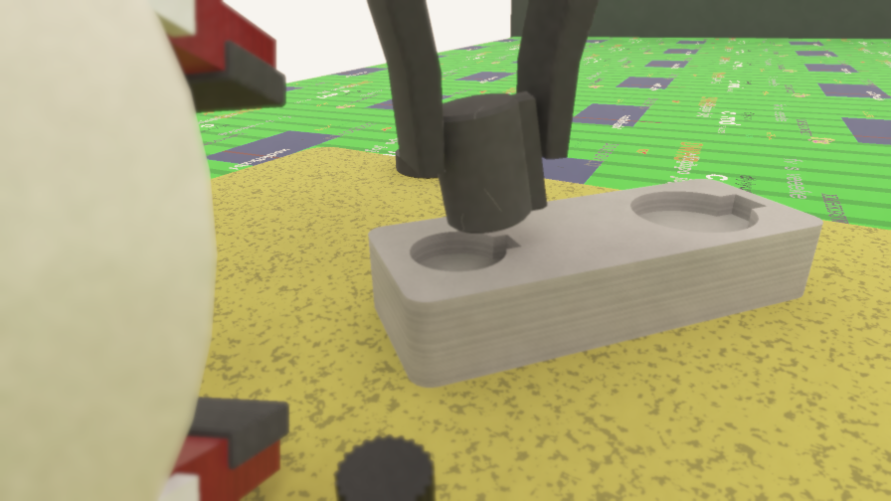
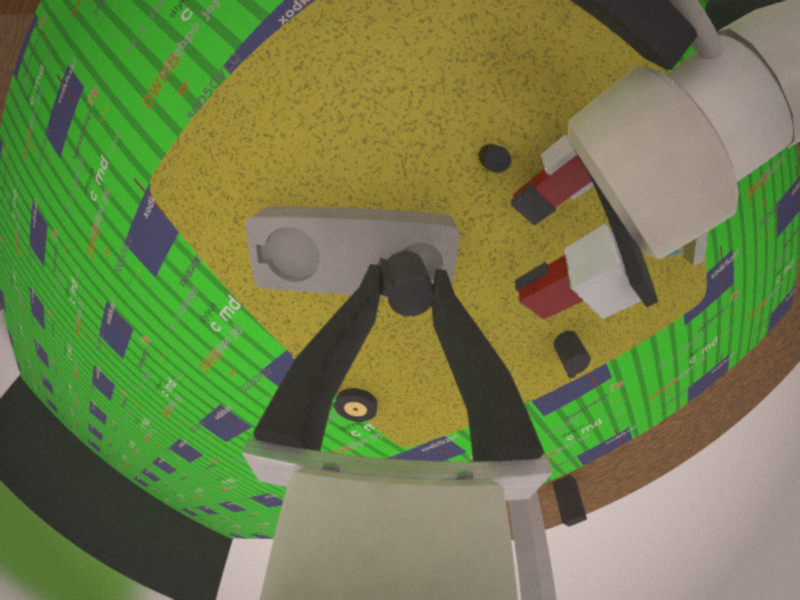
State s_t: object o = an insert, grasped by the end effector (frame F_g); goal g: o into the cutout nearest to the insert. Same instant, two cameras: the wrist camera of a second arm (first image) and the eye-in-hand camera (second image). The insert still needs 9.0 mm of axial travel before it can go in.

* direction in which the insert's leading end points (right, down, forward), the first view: [0.19, 0.88, 0.43]
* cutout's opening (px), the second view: [420, 263]
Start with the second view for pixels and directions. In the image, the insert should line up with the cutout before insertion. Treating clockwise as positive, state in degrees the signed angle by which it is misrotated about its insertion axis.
+17°
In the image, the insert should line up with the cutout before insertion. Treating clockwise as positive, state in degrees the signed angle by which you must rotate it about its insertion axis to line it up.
-17°
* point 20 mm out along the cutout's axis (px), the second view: [420, 278]
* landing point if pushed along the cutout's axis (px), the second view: [404, 262]
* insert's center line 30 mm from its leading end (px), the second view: [411, 295]
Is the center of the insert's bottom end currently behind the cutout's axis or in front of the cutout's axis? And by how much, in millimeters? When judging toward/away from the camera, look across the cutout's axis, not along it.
in front, 0.7 mm
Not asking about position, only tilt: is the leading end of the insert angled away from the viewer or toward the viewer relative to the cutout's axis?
toward
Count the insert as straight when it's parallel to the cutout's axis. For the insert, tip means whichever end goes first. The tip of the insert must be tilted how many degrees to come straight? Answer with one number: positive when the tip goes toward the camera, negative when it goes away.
-2°
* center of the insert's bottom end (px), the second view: [404, 268]
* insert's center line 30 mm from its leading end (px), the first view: [472, 114]
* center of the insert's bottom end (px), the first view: [489, 216]
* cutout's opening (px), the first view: [458, 249]
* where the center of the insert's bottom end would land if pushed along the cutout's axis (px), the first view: [489, 244]
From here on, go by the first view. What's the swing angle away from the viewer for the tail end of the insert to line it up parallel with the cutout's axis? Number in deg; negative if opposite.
2
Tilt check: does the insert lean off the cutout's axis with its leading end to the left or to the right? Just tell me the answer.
right
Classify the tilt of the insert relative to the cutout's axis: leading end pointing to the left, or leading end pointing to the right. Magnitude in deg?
right, 9 deg
